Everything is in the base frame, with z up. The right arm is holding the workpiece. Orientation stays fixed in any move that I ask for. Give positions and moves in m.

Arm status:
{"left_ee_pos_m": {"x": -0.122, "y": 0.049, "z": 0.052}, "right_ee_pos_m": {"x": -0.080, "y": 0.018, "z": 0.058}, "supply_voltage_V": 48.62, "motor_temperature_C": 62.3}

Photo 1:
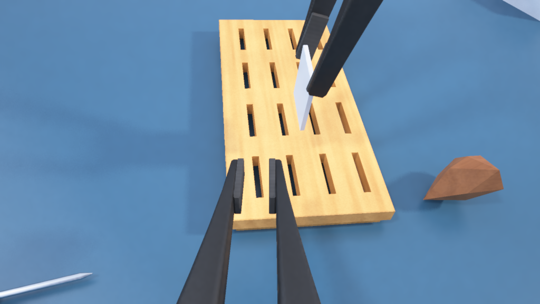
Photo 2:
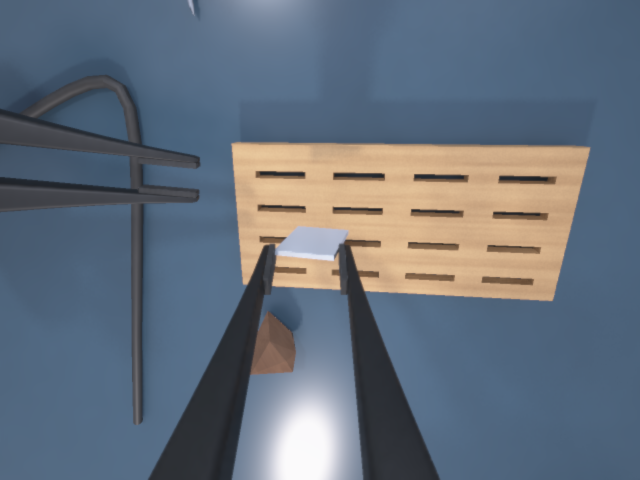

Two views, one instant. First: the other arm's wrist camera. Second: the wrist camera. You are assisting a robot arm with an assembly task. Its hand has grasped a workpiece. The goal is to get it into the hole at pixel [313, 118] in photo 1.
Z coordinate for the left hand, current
0.052
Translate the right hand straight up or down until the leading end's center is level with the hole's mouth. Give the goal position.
{"x": -0.080, "y": 0.018, "z": 0.038}
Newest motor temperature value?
62.3 C
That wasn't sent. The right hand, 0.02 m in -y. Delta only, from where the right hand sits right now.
{"x": 0.000, "y": -0.020, "z": 0.000}
